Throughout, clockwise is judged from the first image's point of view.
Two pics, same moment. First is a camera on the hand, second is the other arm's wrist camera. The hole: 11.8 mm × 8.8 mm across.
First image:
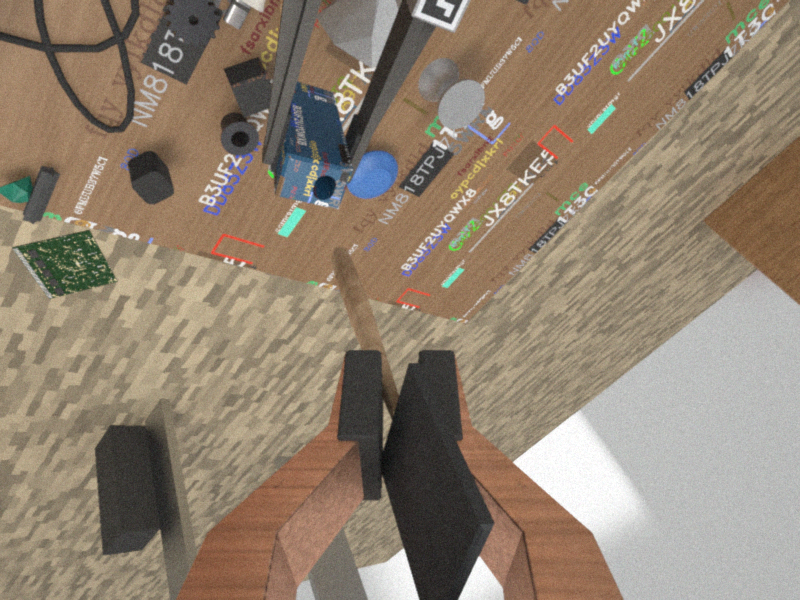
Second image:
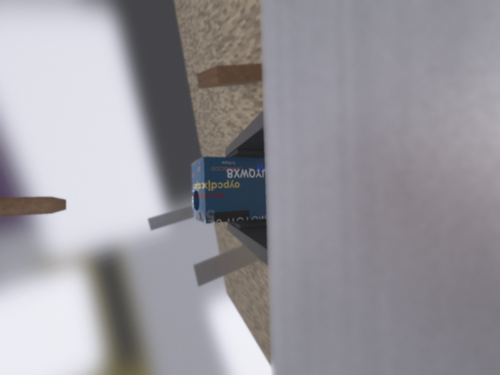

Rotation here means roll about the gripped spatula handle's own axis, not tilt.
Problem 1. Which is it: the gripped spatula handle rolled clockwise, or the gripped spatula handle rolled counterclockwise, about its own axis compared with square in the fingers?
clockwise
